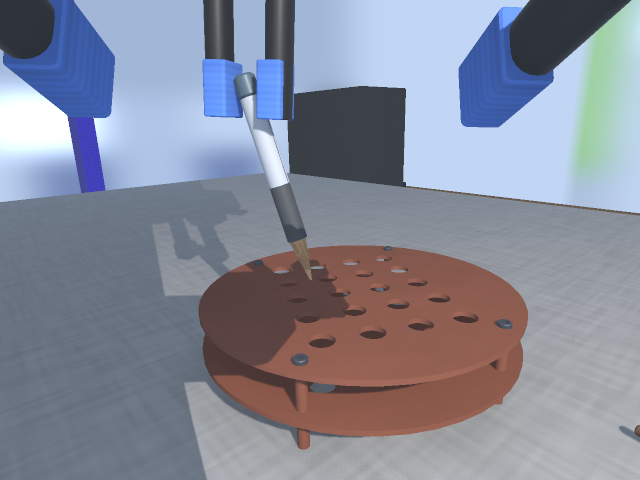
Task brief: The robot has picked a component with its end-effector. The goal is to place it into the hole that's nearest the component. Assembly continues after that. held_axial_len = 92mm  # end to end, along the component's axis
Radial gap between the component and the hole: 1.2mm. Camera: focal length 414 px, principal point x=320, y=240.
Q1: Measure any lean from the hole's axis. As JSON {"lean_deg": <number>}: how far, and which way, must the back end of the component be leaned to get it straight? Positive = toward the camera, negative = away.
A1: {"lean_deg": 4}
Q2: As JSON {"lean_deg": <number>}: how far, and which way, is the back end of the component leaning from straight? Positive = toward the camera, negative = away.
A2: {"lean_deg": -4}
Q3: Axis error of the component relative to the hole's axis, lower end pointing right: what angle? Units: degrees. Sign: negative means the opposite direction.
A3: 16
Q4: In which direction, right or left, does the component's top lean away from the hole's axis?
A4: left
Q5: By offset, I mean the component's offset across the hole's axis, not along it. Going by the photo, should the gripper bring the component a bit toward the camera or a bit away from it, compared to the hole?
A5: A bit toward the camera, 3.0 mm.
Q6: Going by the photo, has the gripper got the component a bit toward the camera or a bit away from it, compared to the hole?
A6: A bit away from the camera, 3.0 mm.
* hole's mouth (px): x=308, y=317
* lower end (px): x=311, y=279
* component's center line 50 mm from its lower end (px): x=275, y=174
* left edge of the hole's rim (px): x=295, y=317
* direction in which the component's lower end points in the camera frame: [0.30, 0.93, 0.21]
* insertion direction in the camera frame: [0.02, 0.96, 0.27]
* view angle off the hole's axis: 64 degrees
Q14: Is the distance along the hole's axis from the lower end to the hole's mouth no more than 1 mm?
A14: no
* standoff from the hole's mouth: 17.1 mm
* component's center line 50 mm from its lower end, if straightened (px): x=307, y=169
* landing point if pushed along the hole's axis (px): x=312, y=314
